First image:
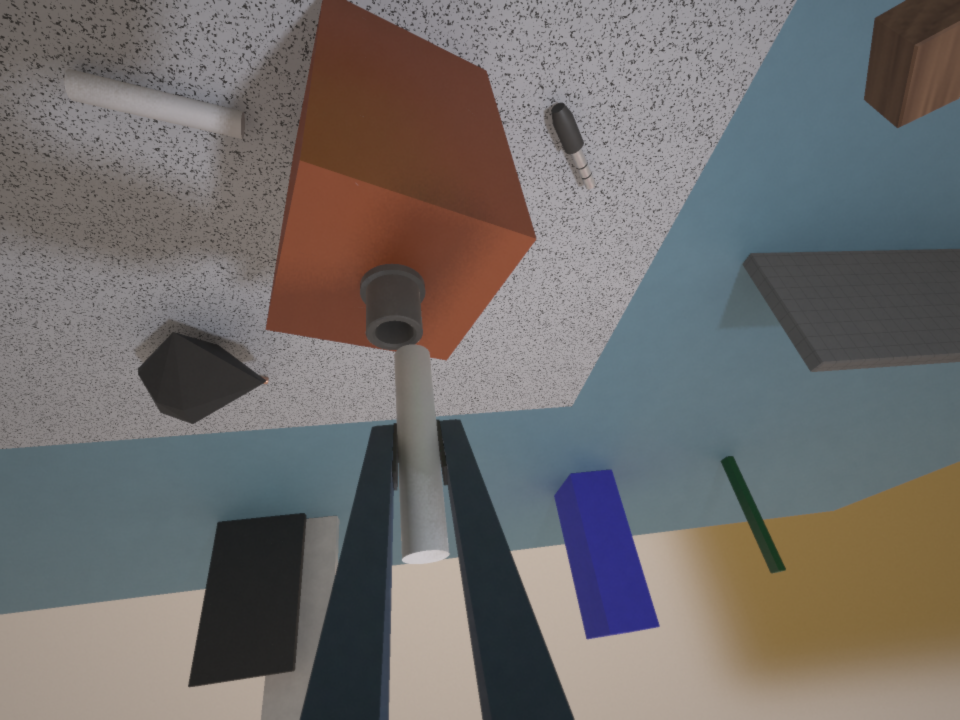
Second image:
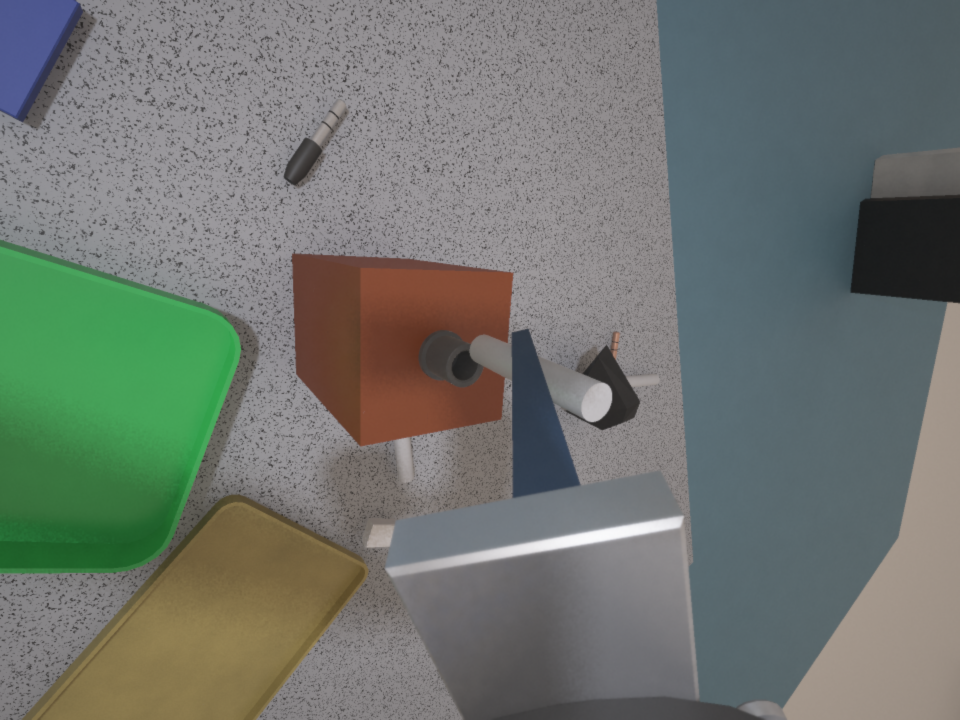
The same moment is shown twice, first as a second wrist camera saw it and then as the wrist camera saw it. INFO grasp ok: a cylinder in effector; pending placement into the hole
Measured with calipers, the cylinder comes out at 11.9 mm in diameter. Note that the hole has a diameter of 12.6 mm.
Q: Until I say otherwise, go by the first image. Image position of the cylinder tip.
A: (412, 355)
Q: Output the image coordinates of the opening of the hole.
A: (394, 334)
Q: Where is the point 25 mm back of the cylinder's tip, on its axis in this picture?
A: (416, 420)
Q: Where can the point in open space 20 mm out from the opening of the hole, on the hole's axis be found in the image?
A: (396, 387)
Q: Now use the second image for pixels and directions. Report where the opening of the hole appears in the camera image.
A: (466, 366)
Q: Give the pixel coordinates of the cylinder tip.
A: (482, 349)
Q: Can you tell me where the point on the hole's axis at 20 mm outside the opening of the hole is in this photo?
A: (494, 379)
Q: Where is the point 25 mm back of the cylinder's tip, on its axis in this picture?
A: (517, 365)
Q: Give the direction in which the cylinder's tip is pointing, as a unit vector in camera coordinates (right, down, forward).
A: [-0.50, -0.26, 0.82]
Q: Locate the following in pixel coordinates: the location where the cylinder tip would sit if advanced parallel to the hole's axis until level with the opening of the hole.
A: (477, 347)
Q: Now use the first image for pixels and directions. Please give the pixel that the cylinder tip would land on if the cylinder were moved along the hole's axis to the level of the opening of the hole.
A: (411, 347)
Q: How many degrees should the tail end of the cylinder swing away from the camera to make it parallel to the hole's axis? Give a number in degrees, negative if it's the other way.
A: 3
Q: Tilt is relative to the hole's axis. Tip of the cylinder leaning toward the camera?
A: No
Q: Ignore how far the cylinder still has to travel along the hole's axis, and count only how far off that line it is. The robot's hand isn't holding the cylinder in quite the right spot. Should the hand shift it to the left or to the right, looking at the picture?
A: It should shift it to the left.
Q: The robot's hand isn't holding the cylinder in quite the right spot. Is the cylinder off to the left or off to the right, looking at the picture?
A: It's off to the right.
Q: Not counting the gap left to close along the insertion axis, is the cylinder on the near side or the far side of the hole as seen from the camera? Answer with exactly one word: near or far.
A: far
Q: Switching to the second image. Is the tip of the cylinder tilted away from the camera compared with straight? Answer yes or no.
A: yes
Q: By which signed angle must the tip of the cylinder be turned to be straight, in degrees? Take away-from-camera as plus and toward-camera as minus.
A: -3°
